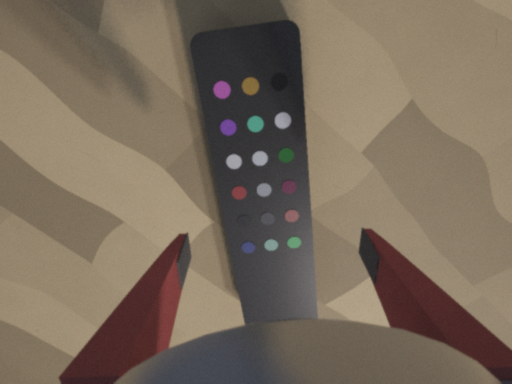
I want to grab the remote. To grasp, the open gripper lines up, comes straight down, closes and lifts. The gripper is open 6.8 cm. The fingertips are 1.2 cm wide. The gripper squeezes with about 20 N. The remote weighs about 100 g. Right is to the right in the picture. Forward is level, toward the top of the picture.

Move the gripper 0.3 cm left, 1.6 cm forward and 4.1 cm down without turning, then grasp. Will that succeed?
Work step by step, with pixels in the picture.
Open fingertips: [197, 170] and [334, 166]
Their height above the table: 0.9 cm
Way in: clear.
The fingers overlap it by 0.9 cm from their tips.
Width at the pads: 4.4 cm
Once gripped, the pads press on it about 5° from head-on.
Weight: about 100 g
Center of mass: [266, 203], 1.9 cm horizontally from the middle of where it's gripped
The pads can hold that.
Answer: Yes
